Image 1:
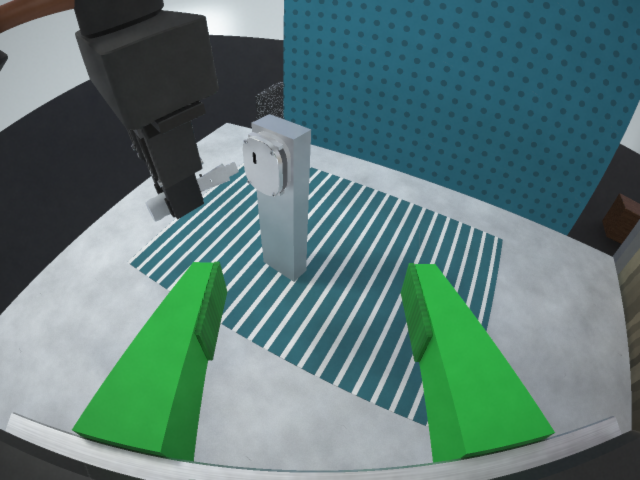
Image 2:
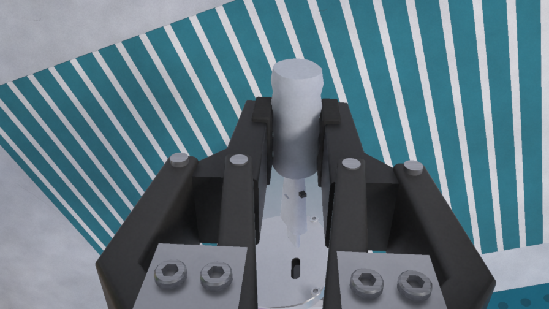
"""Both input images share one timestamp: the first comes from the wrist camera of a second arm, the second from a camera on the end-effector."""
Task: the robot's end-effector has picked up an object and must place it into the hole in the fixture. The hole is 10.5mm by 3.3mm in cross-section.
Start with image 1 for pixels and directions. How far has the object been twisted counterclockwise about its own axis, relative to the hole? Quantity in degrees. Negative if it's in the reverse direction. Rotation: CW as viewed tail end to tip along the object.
29
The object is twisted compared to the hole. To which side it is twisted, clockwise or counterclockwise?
Counterclockwise
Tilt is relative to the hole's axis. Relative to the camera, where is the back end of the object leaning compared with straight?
Away from the camera
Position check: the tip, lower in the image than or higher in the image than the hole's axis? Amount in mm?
1.5 mm higher
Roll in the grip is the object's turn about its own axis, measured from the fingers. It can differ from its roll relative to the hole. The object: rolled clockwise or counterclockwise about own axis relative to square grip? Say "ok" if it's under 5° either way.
Counterclockwise
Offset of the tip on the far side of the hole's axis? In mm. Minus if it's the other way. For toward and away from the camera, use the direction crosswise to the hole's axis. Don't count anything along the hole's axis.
1.3
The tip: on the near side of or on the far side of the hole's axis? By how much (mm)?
1.3 mm to the far side
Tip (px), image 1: (236, 166)
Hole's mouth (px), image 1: (254, 158)
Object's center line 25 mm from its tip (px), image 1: (208, 180)
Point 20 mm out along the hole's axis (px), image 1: (235, 169)
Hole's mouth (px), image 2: (295, 268)
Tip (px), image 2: (292, 240)
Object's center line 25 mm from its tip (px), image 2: (294, 192)
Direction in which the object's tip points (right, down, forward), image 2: [0.01, 0.83, 0.56]
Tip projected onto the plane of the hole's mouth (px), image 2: (300, 268)
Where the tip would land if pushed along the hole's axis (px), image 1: (252, 157)
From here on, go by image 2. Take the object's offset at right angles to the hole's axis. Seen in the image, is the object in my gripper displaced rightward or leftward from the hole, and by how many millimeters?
Rightward, 1.9 mm
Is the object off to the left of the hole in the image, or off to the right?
It's off to the right.
